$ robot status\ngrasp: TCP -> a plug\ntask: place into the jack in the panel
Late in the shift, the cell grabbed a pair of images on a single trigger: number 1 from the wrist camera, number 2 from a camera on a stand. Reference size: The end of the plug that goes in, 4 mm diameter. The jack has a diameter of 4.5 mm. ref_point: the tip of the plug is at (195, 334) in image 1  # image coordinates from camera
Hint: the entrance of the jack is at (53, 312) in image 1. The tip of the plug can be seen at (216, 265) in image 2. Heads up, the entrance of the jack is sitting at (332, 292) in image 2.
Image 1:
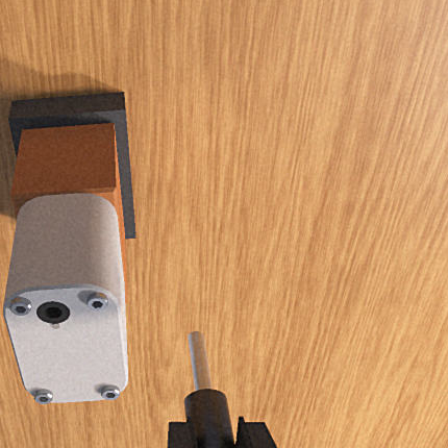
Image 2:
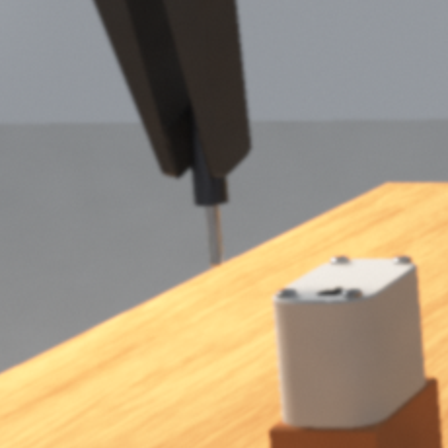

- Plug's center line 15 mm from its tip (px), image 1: (203, 389)
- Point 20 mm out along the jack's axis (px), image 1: (48, 382)
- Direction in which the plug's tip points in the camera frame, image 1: [-0.01, -0.58, 0.82]
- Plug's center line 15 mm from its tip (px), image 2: (212, 213)
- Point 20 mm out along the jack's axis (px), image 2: (326, 221)
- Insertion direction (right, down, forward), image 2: [0.06, 0.99, 0.12]
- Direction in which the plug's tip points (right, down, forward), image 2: [0.06, 0.99, 0.12]
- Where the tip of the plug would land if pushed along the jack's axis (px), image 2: (218, 289)
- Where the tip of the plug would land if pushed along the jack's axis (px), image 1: (192, 312)
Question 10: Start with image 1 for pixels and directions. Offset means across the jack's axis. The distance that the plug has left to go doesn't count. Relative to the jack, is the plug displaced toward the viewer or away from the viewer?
Away from the viewer
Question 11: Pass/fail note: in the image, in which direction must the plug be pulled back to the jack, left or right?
Left
